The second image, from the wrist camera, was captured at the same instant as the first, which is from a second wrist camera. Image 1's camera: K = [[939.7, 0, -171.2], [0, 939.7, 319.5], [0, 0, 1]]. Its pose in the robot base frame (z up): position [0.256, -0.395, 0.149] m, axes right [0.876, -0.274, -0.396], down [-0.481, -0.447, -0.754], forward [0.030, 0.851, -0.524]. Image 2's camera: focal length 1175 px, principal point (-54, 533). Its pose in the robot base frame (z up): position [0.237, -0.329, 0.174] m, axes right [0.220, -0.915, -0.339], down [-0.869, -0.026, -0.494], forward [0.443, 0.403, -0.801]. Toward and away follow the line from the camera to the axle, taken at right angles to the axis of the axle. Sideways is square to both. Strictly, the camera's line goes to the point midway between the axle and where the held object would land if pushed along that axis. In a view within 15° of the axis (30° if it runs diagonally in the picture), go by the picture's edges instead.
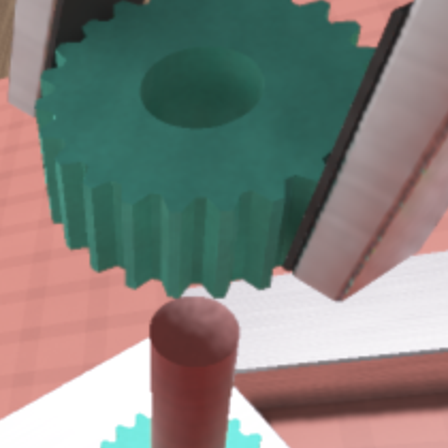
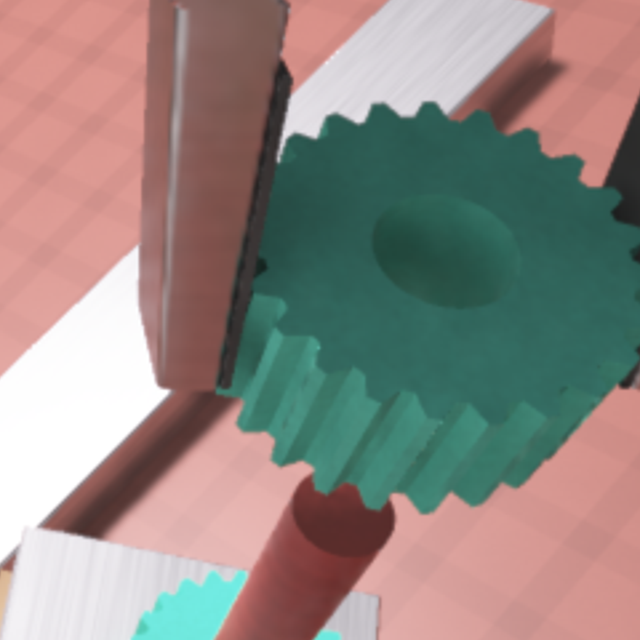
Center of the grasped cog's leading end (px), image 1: (196, 179)
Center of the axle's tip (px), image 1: (193, 330)
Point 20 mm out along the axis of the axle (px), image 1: (200, 212)
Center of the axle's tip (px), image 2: (343, 511)
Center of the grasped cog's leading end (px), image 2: (387, 353)
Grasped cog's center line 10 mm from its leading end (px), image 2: (437, 265)
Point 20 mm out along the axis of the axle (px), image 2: (424, 385)
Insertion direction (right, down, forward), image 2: [0.00, 0.45, 0.89]
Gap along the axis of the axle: 20.7 mm
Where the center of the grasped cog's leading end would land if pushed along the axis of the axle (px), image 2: (311, 487)
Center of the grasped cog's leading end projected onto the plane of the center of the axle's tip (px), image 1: (190, 304)
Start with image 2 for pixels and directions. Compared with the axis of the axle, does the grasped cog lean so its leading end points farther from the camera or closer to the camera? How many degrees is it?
0.0°
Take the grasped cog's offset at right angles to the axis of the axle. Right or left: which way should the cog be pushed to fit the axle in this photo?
It should be pushed to the right.
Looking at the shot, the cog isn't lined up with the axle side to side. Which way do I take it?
Right
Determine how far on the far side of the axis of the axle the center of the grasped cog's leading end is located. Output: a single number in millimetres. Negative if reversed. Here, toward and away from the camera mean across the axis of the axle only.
+0.6
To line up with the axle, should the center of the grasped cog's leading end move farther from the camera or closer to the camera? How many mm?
0.6 mm closer
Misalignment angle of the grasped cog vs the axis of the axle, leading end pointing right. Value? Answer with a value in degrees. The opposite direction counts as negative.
0.0
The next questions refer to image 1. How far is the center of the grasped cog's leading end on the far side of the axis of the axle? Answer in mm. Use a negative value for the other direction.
+3.5
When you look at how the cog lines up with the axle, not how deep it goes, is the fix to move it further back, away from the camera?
No
